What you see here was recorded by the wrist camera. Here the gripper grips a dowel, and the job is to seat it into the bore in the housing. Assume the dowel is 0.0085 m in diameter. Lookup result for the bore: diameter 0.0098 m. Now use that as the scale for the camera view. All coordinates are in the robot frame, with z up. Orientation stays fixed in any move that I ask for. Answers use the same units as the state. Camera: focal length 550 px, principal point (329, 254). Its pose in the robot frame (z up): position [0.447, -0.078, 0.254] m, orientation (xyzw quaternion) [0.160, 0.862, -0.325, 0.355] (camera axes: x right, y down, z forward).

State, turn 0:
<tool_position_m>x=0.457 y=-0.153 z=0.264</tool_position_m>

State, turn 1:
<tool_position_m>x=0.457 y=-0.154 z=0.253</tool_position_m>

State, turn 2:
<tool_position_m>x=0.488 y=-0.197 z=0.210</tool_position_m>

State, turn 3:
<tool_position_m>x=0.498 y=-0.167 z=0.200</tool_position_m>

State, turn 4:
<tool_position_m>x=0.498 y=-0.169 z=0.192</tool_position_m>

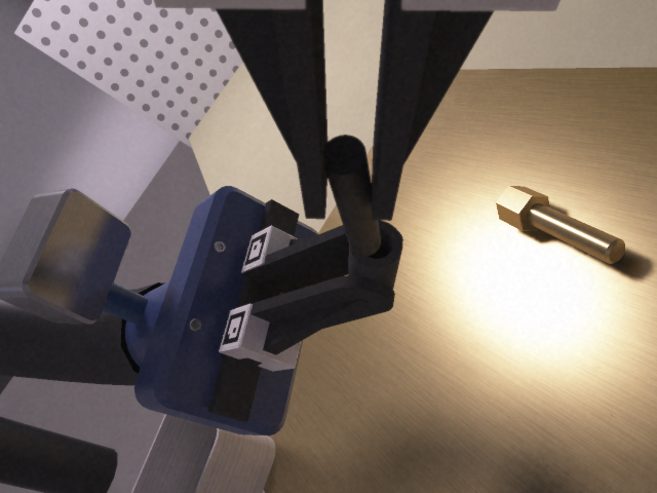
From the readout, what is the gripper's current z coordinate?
0.192 m

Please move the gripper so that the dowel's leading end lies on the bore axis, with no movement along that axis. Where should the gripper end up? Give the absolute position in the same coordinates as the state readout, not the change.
x=0.494 y=-0.173 z=0.190

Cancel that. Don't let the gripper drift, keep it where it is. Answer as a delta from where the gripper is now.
x=0.000 y=0.000 z=0.000
